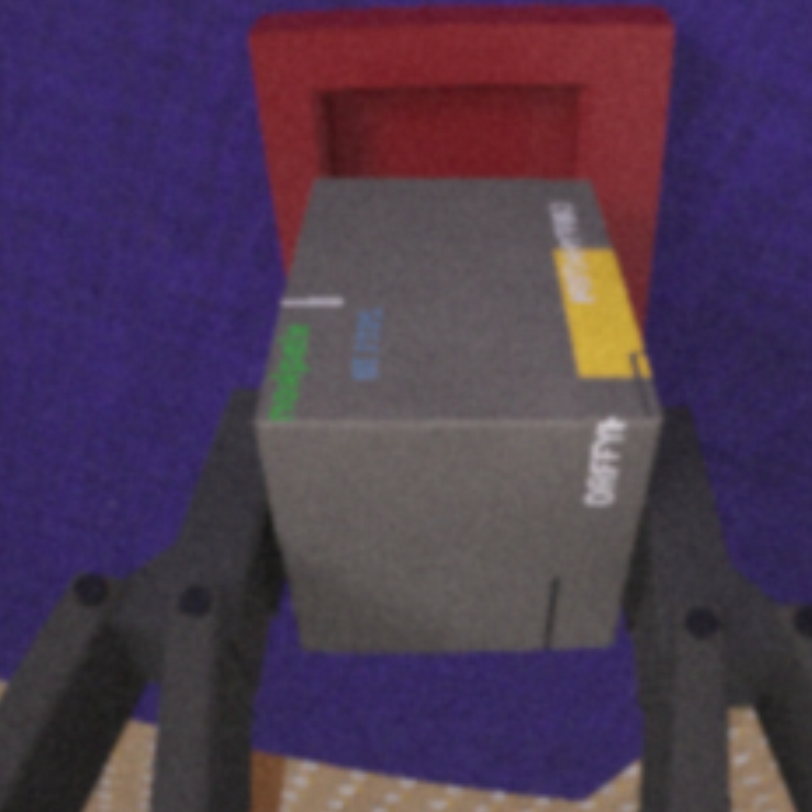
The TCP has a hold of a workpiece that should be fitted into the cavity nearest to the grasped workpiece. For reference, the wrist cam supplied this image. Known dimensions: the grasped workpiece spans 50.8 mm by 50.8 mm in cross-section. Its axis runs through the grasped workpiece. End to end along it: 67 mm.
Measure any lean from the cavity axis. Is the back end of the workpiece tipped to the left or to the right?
right
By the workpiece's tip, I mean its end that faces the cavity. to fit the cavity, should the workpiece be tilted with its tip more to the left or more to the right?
right
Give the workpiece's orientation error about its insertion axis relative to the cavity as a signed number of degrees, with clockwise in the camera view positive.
3°
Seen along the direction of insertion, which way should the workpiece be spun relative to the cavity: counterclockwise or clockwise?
It should be spun counterclockwise.
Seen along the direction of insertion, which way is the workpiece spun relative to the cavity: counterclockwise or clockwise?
It's spun clockwise.
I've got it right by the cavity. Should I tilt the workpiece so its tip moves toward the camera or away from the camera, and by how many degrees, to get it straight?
Tip toward the camera, 3°
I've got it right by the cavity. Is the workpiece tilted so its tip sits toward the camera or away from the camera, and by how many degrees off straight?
Tip away from the camera, 3°
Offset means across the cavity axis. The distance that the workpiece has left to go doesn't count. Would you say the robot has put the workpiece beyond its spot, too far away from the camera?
Yes
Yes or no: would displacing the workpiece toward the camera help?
Yes
